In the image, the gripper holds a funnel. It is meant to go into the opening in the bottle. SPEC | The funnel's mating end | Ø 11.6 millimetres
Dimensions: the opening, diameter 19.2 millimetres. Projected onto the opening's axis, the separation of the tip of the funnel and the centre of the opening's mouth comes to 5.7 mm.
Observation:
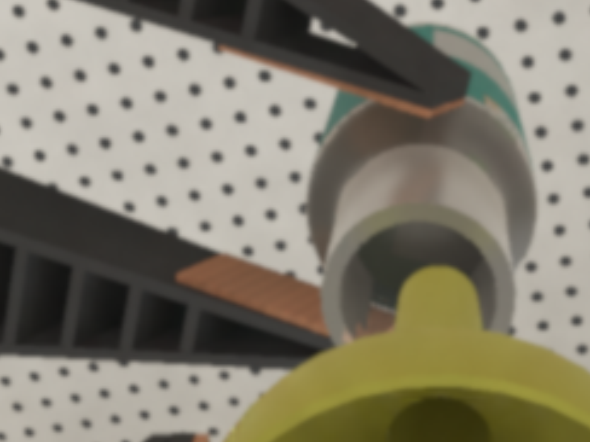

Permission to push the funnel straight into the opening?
Yes. It's lined up and straight, so push it straight in.
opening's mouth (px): (418, 298)
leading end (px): (438, 304)
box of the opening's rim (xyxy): [339, 221, 496, 372]
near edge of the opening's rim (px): (419, 221)
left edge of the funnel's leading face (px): (398, 304)
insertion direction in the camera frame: [0.02, -0.43, 0.90]
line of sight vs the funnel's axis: 17°
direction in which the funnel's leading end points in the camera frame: [0.02, -0.42, 0.91]
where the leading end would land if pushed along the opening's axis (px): (438, 289)
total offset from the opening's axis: 2.7 mm
